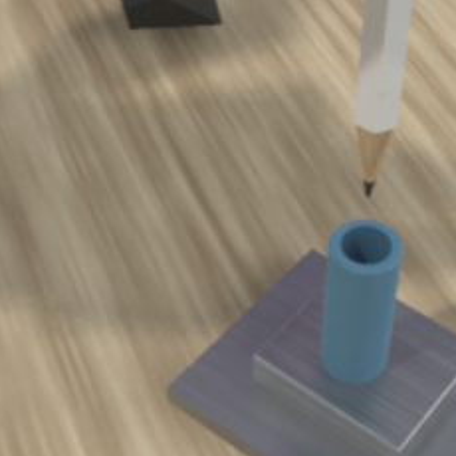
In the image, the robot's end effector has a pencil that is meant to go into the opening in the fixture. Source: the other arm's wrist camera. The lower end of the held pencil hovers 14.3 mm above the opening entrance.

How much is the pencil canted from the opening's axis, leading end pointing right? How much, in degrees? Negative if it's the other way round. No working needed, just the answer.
0
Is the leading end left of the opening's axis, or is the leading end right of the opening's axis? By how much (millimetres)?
left, 0.8 mm
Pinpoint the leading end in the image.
[367, 196]
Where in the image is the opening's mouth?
[366, 245]
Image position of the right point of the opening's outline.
[392, 248]
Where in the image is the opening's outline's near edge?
[364, 264]
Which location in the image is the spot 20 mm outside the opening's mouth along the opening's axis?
[374, 174]
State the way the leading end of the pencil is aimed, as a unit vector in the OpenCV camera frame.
[-0.06, 0.74, 0.67]
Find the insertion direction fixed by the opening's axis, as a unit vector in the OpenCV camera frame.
[-0.06, 0.74, 0.67]
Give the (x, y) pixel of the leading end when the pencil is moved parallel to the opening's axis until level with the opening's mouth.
[362, 245]
